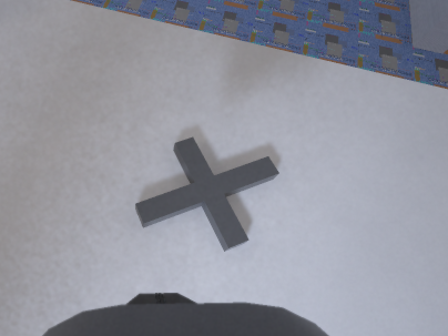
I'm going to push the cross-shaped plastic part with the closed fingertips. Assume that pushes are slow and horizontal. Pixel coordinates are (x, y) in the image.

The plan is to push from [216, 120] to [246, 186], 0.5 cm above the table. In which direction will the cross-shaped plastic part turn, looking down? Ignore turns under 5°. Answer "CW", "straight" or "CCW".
CW
